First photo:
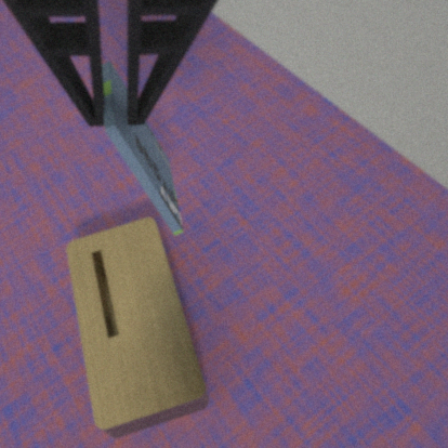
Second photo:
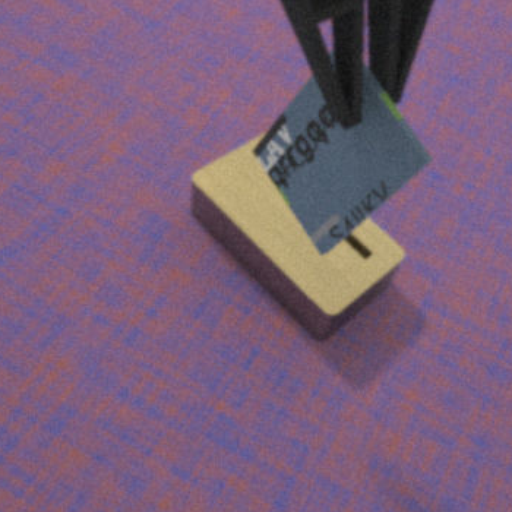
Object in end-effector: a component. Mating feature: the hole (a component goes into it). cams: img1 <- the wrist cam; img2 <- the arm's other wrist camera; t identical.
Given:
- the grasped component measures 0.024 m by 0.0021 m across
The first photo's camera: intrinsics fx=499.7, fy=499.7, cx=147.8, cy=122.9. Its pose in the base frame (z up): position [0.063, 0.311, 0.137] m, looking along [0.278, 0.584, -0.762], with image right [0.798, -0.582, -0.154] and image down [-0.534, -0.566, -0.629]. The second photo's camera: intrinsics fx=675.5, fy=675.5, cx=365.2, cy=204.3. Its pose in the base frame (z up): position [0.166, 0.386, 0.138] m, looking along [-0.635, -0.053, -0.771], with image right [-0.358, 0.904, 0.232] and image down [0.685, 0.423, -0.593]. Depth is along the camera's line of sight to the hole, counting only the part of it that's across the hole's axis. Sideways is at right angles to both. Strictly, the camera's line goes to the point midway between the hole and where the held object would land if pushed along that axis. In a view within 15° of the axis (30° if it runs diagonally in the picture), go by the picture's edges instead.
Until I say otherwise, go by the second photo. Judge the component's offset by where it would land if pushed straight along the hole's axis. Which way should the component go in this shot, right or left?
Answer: It should go right.
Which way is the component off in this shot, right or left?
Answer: It's off to the left.
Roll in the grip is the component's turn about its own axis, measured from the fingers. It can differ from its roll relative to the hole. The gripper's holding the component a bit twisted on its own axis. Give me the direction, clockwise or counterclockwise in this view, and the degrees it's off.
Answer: Counterclockwise, 2°
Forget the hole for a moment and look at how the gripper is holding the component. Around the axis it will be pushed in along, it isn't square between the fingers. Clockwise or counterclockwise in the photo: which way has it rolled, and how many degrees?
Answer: counterclockwise, 2 degrees
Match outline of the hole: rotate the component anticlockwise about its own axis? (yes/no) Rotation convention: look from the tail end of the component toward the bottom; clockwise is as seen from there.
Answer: yes
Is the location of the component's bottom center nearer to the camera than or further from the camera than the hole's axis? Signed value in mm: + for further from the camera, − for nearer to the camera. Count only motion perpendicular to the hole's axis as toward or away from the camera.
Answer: -22.3
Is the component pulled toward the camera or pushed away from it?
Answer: pulled
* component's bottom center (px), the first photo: (171, 195)
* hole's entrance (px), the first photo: (104, 291)
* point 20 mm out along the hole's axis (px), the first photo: (86, 261)
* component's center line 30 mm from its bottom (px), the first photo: (112, 99)
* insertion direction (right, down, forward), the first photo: [0.15, 0.63, 0.76]
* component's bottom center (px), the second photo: (289, 201)
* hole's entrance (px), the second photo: (333, 223)
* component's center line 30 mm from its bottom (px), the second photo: (379, 106)
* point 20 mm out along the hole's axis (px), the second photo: (351, 172)
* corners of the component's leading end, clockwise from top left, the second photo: (251, 151), (259, 149), (328, 252), (320, 256)
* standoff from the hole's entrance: 32.0 mm
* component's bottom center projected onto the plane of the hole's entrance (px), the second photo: (268, 286)
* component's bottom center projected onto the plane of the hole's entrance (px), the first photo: (185, 254)
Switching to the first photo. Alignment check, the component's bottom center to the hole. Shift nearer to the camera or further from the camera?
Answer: nearer
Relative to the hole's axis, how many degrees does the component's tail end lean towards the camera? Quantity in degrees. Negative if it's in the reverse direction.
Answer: -17
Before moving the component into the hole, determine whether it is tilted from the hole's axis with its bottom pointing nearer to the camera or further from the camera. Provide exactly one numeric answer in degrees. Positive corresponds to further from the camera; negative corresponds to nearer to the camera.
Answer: -17
